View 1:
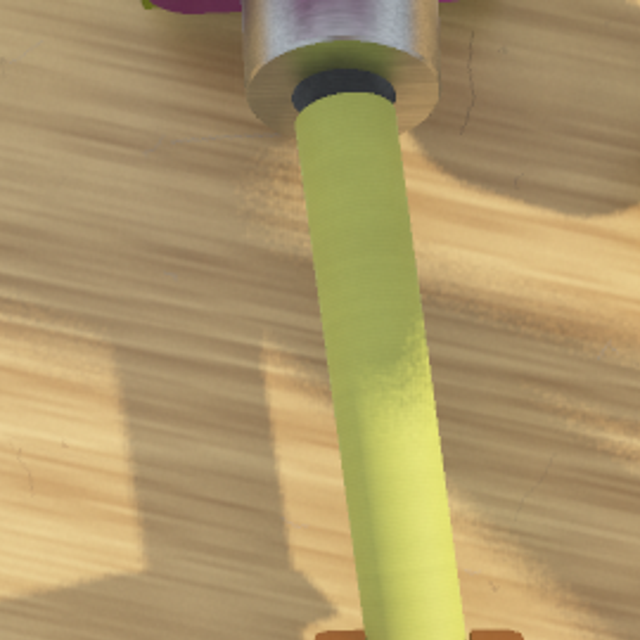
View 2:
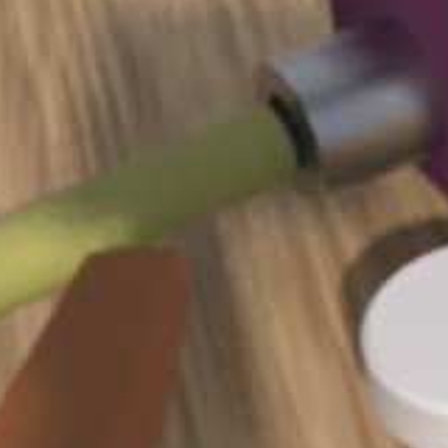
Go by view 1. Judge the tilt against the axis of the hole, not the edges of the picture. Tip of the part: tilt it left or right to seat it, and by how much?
Right by 5.5°
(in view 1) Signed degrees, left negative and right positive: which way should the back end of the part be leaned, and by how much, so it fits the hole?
-5.5°
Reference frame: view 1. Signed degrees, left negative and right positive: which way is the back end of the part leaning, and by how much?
+5.5°
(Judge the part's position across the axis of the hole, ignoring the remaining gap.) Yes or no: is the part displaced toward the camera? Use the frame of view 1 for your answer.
No
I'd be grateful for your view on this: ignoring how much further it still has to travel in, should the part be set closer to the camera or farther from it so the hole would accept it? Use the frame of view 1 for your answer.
closer
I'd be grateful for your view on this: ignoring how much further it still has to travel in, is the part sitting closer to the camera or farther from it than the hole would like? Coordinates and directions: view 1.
farther
